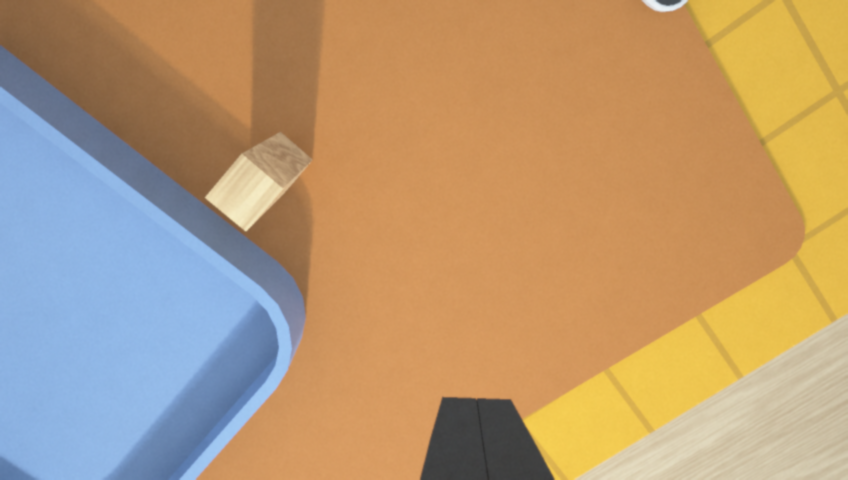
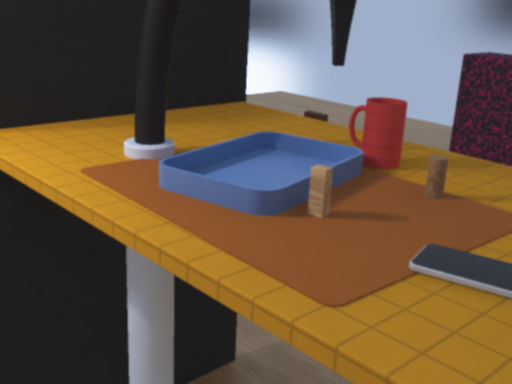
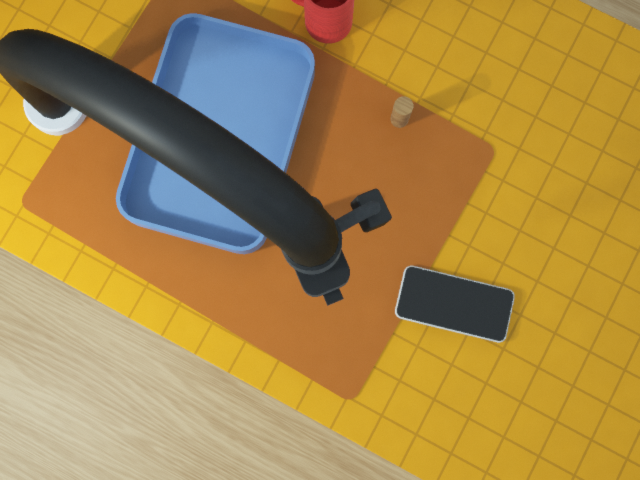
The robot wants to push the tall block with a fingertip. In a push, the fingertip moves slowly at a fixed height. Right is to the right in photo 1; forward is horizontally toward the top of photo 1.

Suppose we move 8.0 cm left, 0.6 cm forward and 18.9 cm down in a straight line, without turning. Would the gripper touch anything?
Yes.
